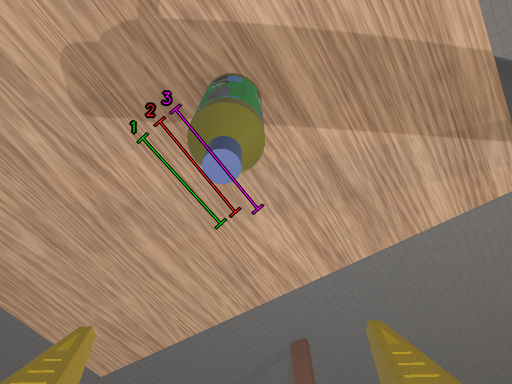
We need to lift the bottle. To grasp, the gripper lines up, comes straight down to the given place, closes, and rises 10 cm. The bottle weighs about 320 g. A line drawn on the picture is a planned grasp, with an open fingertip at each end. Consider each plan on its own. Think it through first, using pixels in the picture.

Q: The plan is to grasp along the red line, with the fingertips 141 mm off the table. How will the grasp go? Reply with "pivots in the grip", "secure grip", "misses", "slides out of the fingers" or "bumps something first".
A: Open fingertips: (159, 121) and (235, 212)
Way in: clear.
Between the pads: nothing. They close 9 mm to the side of it.
Answer: misses

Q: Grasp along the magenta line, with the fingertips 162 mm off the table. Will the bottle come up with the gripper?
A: Open fingertips: (175, 109) and (257, 209)
Way in: clear.
The fingers overlap it by 6 mm from their tips.
Width at the pads: 27 mm
Once gripped, the pads press on it head-on.
Weight: about 320 g
Center of mass: (229, 122), 1 mm horizontally from the middle of where it's gripped
The pads can hold that.
Answer: Yes.
